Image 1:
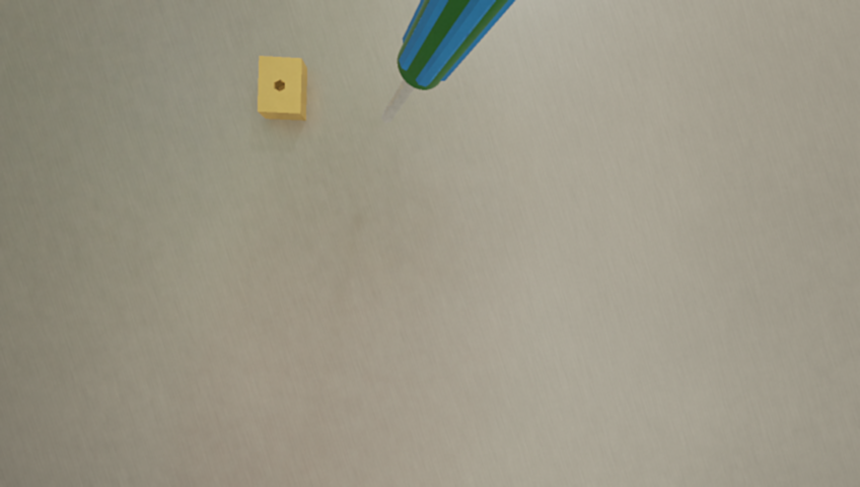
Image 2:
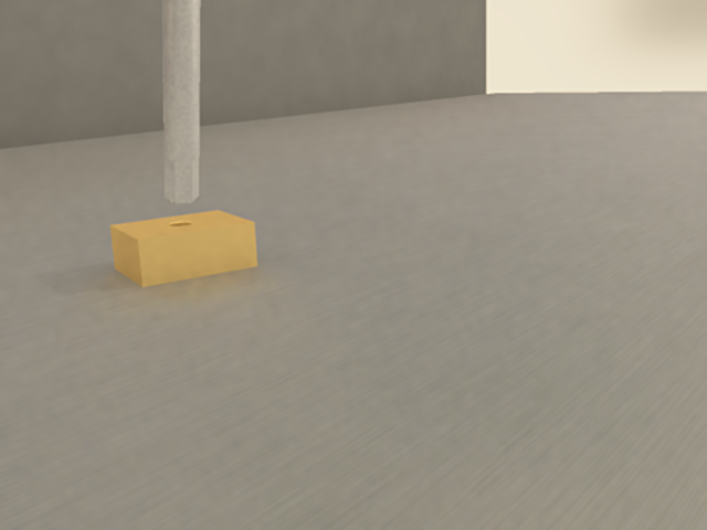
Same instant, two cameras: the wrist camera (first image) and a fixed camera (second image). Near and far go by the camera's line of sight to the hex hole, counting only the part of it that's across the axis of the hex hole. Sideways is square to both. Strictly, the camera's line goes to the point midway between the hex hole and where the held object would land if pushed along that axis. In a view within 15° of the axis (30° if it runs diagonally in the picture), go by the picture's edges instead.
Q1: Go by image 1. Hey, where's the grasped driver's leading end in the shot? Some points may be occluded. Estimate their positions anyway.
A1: (386, 117)
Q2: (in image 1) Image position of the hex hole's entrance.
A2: (279, 85)
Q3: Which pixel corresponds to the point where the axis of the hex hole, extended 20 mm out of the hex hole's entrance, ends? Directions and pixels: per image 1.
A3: (268, 71)
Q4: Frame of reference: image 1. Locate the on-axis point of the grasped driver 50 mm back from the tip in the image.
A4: (406, 86)
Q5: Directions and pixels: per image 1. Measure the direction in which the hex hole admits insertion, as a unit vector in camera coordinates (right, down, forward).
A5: [-0.07, 0.01, 1.00]
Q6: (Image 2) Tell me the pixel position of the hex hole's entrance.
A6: (180, 223)
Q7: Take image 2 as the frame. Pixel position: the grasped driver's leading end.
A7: (181, 198)
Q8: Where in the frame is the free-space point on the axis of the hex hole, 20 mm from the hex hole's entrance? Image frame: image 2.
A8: (174, 161)
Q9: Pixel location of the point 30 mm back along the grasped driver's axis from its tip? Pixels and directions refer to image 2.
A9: (181, 62)
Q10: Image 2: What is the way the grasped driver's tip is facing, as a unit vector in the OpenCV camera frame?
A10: [-0.09, 0.89, 0.45]
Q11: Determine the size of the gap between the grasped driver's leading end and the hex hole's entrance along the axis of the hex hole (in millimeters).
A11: 20.5 mm
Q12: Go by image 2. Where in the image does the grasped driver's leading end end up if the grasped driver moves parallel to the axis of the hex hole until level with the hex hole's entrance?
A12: (189, 287)
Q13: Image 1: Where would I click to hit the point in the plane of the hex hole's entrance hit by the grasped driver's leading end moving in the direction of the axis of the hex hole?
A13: (388, 127)
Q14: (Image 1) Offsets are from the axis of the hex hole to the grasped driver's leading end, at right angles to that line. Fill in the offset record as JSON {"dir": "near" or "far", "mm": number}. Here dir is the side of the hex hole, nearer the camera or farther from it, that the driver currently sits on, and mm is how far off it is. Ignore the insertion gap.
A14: {"dir": "near", "mm": 58.1}
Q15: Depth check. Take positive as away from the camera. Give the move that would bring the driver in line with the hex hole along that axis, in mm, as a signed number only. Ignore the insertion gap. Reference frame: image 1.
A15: +58.1
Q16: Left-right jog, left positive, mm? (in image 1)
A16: 53.2 mm
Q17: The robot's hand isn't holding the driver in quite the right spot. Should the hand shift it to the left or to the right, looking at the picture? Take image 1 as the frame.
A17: It should shift it to the left.
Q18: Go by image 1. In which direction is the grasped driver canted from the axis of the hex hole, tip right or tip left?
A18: Left
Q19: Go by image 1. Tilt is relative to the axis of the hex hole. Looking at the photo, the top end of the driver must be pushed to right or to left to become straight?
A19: left
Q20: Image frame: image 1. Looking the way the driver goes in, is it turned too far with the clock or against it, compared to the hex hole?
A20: With it
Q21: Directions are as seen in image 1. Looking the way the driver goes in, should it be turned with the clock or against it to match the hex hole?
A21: Against it
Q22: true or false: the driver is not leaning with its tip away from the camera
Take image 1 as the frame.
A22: false
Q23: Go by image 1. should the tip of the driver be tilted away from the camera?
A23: no
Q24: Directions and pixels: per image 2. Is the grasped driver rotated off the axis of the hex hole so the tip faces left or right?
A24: Left
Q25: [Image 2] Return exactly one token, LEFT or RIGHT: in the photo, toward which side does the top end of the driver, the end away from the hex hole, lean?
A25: RIGHT
